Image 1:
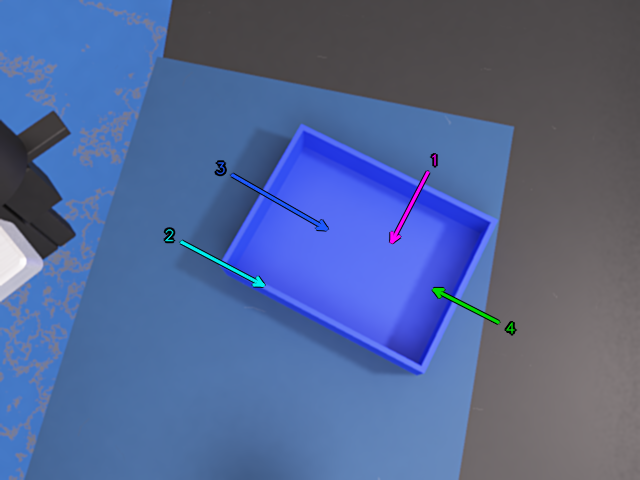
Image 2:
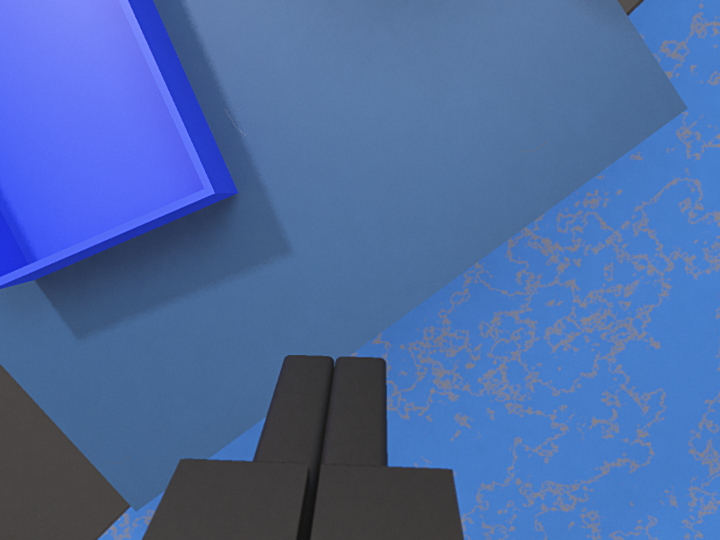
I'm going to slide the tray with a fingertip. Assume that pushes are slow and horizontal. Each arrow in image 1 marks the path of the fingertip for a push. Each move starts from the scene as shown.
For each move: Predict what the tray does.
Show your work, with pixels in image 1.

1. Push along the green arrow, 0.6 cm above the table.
Center of mass: [357, 250]
Path: [498, 322] to [434, 289]
Looking along the push, its line passes 0.1 cm right of the center of mass.
That leaves almost no lever to turn it.
Answer: It slides along with almost no turn.

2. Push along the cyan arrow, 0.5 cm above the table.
Center of mass: [357, 250]
Path: [181, 242] to [262, 285]
Looking along the push, its line passes 6.4 cm right of the center of mass.
Pushing on the right turns it counterclockwise.
Answer: It slides, and turns counterclockwise by about 10° (seen from above).
